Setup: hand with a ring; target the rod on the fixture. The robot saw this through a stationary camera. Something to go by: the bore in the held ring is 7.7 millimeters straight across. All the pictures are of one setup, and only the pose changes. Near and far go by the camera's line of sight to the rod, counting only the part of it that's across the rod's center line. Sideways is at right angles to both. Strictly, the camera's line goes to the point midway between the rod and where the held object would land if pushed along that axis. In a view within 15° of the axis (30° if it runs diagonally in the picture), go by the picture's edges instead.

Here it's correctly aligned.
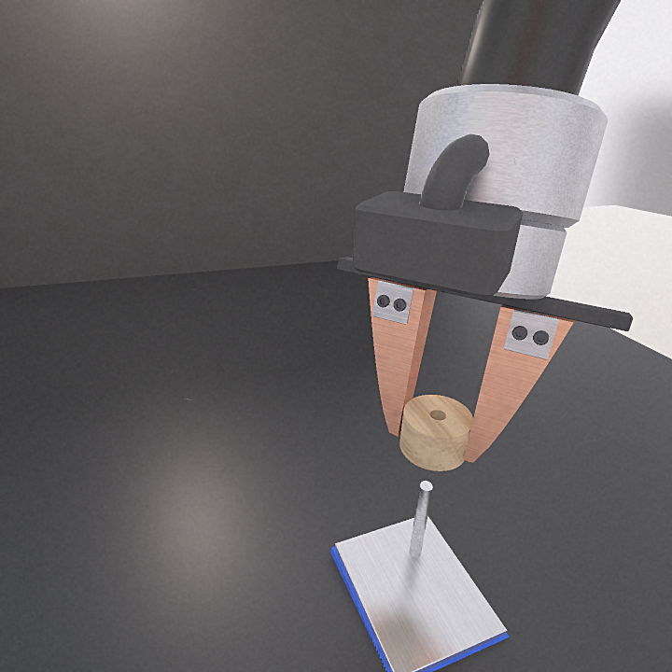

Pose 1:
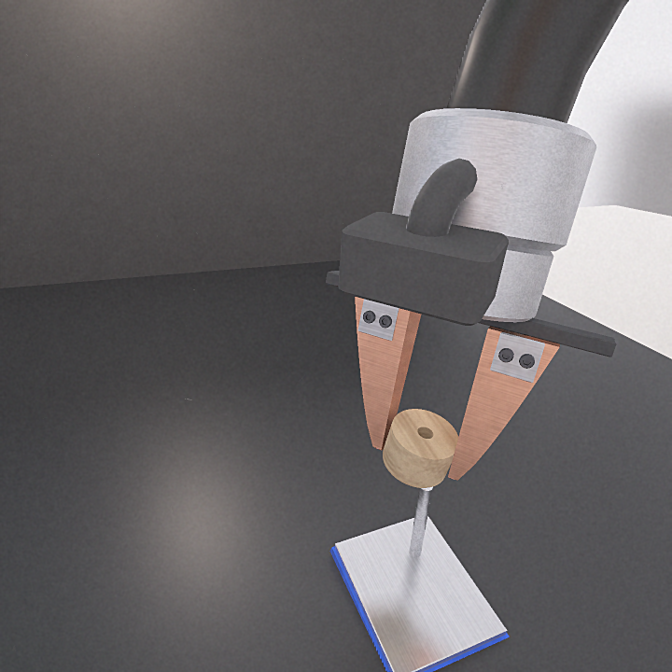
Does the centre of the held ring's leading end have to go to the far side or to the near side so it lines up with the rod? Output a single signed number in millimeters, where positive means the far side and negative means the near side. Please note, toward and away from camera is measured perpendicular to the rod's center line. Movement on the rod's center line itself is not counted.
4.4
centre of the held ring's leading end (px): [414, 461]
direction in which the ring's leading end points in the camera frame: [-0.16, 0.81, 0.56]
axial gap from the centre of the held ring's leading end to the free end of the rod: 18.7 mm

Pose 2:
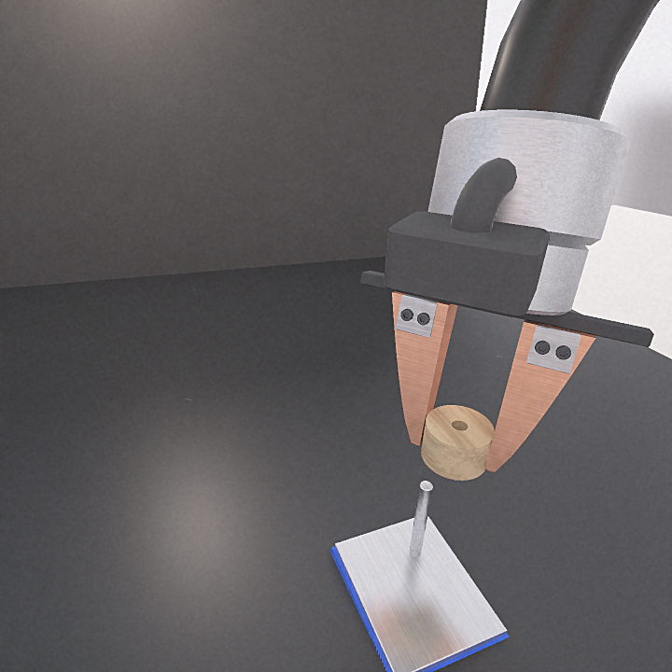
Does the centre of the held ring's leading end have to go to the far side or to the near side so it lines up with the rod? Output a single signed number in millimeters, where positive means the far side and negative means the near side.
-5.6
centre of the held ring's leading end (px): [453, 456]
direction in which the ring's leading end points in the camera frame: [-0.02, 0.87, 0.49]
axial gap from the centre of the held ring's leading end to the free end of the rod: 18.2 mm

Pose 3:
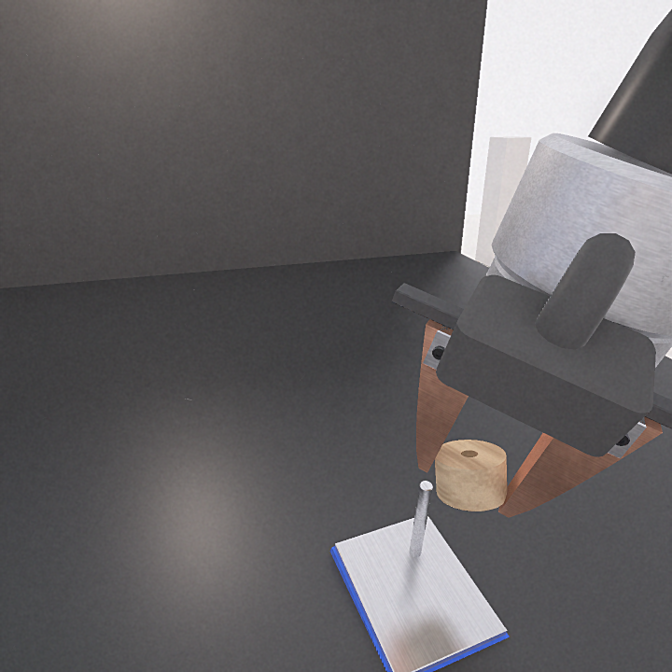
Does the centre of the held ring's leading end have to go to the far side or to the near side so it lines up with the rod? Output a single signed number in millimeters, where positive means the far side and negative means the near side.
8.7
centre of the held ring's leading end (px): [471, 493]
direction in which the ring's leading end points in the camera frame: [0.10, 0.98, 0.19]
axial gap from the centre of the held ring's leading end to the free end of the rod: 11.9 mm

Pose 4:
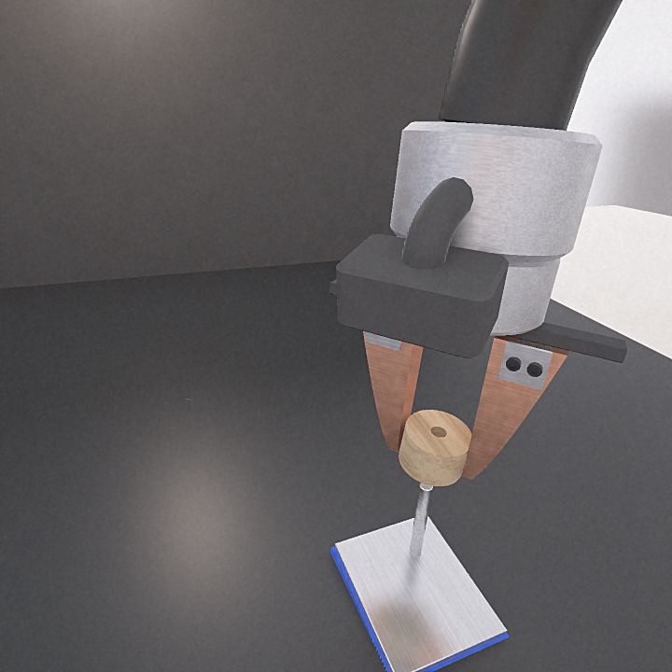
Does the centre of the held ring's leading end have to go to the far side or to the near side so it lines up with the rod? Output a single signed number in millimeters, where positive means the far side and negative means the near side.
-1.2
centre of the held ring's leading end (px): [430, 461]
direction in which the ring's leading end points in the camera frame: [-0.09, 0.84, 0.53]
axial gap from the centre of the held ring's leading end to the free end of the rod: 15.6 mm

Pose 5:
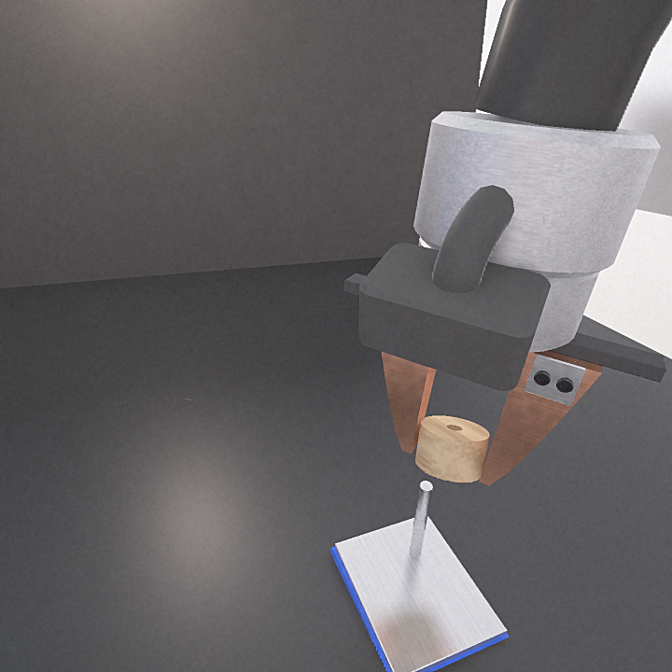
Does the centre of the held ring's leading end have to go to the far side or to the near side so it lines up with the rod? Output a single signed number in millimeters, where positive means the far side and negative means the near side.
2.9
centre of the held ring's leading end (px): [448, 466]
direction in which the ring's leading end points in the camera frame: [-0.10, 0.98, 0.19]
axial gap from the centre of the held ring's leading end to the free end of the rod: 18.8 mm

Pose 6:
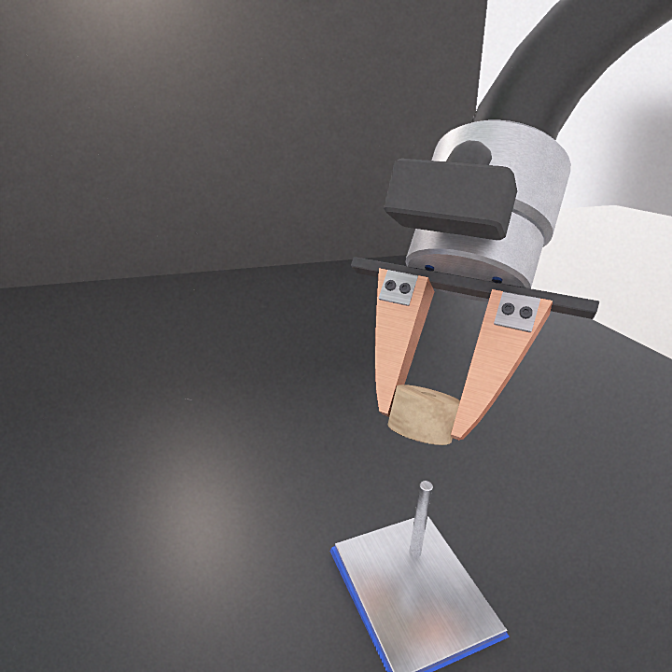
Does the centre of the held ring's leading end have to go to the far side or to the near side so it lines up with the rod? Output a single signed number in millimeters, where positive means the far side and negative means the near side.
-5.4
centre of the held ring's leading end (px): [419, 432]
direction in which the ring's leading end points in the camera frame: [-0.21, 0.97, 0.11]
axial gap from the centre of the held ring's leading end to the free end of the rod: 29.0 mm

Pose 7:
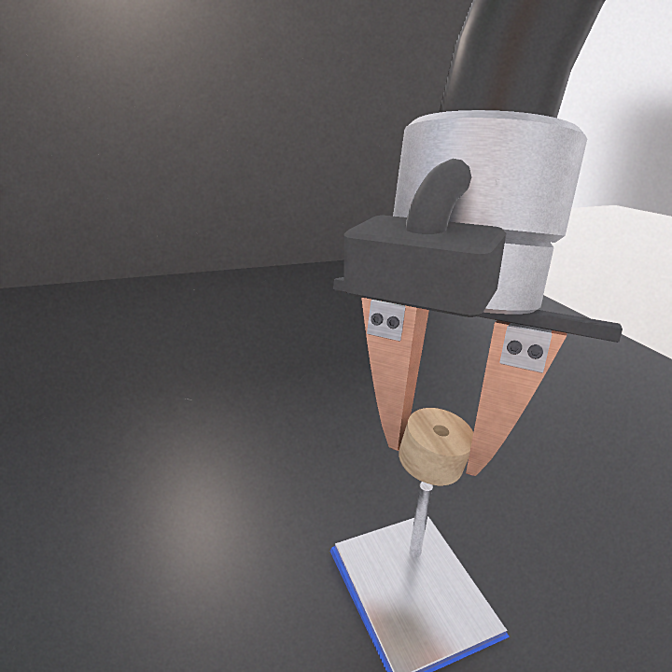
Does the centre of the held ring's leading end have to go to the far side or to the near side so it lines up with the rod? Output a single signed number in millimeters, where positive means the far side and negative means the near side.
0.3
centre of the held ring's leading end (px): [430, 459]
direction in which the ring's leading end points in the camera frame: [-0.13, 0.83, 0.54]
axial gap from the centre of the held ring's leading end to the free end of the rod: 18.0 mm
